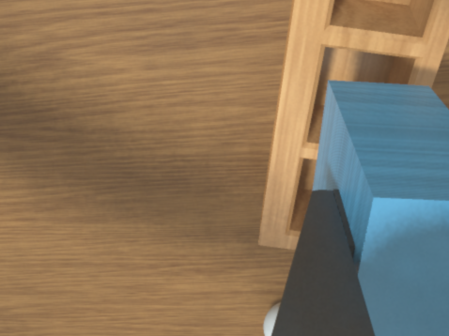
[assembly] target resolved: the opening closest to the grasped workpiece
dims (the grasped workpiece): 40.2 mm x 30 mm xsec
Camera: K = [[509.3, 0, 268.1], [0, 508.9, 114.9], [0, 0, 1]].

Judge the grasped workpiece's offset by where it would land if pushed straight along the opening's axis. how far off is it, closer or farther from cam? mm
closer, 4.4 mm
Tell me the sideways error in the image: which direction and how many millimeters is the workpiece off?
Right, 1.3 mm
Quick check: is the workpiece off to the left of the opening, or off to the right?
It's off to the right.
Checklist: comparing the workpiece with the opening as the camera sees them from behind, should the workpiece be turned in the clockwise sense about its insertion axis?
Yes
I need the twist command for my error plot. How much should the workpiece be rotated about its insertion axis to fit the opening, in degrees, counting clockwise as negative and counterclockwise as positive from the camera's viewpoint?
-1.9°
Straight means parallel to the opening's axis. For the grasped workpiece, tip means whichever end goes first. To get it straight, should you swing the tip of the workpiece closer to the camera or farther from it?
closer
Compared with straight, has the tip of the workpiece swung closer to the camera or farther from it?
farther
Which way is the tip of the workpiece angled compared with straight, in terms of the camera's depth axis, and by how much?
Away from the camera, 6.7°
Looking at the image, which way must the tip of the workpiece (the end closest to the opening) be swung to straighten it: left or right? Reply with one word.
right
